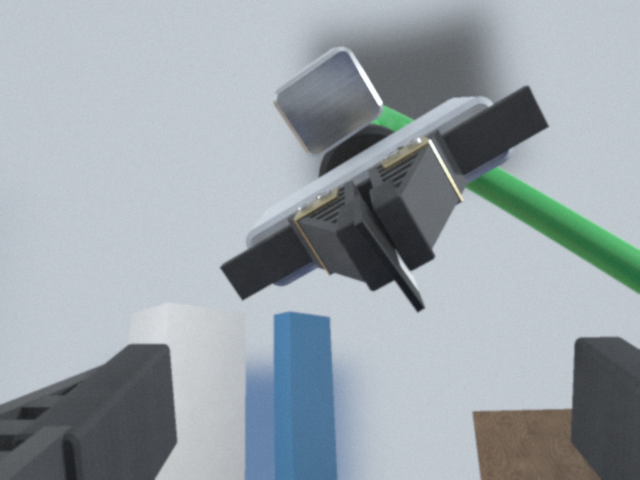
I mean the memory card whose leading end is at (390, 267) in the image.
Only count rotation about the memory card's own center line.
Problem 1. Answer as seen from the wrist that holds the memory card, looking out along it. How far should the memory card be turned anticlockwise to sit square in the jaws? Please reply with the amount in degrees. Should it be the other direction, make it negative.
+4
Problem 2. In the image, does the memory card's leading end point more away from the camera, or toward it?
toward
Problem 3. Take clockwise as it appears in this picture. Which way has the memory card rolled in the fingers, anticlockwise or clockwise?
anticlockwise
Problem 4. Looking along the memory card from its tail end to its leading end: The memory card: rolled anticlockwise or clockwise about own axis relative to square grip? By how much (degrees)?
clockwise, 4 deg
